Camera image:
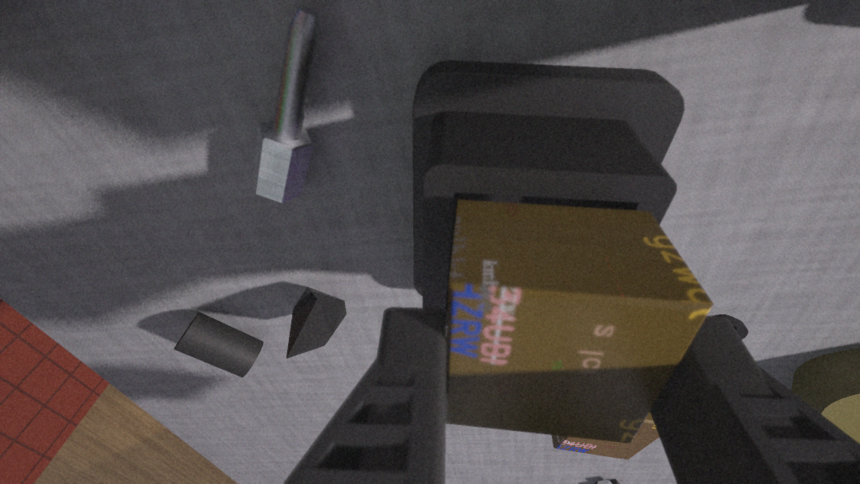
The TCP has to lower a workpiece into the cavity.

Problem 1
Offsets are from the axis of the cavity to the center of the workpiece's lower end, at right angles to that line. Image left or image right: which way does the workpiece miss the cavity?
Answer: Image right

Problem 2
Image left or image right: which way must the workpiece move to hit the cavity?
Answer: Image left

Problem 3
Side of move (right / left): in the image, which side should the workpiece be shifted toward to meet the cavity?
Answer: Left

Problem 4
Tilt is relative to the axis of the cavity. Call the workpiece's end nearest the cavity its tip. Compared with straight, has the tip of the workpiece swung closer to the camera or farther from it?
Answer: farther

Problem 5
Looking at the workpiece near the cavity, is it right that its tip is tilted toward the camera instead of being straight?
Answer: No

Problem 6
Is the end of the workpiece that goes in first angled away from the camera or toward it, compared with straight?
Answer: away
